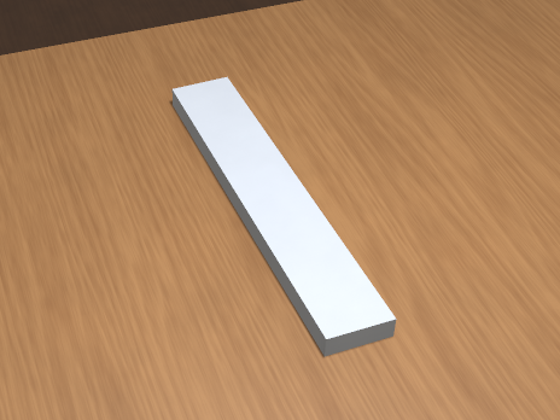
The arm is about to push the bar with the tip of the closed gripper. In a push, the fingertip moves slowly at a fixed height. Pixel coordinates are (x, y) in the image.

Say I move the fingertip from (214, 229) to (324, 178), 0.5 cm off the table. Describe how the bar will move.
It slides, and turns counterclockwise by about 20° (seen from above).
